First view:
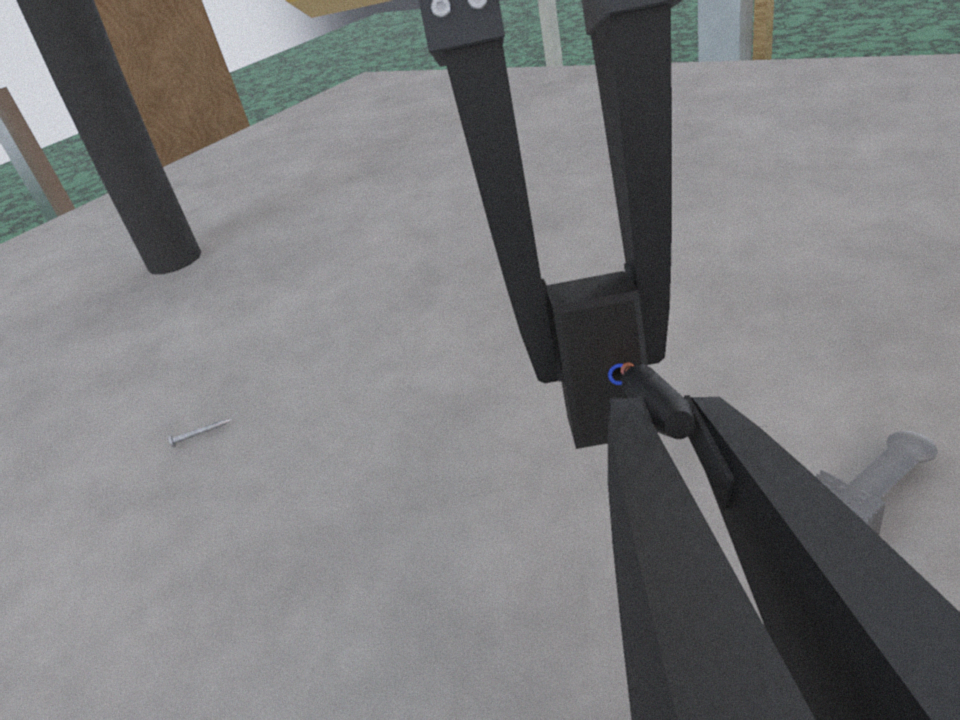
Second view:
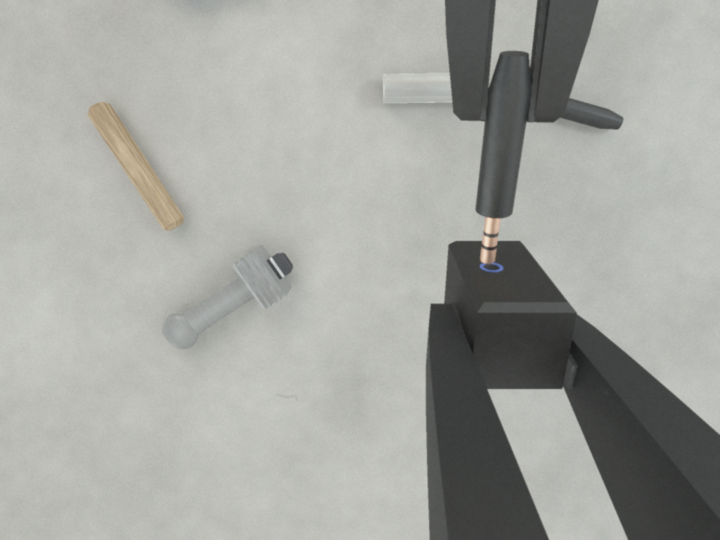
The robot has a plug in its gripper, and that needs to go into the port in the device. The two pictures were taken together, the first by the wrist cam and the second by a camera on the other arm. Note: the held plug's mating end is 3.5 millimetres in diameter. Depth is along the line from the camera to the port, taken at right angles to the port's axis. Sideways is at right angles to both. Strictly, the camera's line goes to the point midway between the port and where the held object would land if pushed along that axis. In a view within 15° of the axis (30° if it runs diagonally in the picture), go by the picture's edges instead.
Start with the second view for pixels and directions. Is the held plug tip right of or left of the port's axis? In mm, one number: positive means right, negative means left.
-1.2
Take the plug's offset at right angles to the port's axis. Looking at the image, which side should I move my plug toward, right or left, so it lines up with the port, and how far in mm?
Right, 1.2 mm
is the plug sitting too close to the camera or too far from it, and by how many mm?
too close to the camera, 2.5 mm
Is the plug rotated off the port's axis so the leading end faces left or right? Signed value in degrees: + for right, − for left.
-1
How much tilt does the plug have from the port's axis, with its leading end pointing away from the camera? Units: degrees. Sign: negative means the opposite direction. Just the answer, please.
+9
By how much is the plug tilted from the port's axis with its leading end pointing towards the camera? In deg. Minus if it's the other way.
-9
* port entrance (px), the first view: (619, 374)
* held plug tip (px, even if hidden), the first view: (627, 369)
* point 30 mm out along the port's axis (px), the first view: (645, 427)
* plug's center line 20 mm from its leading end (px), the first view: (645, 388)
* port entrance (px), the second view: (491, 267)
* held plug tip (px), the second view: (487, 261)
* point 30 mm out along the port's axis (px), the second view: (504, 146)
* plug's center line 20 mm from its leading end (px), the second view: (497, 186)
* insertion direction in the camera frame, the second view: [0.00, 0.91, 0.41]
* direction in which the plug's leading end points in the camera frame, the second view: [0.02, 0.83, 0.55]
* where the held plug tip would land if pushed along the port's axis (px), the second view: (486, 270)
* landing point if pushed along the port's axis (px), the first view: (625, 365)
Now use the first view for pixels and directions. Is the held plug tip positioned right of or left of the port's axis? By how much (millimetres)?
2.3 mm right
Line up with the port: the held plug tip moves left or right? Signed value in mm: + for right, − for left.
-2.3
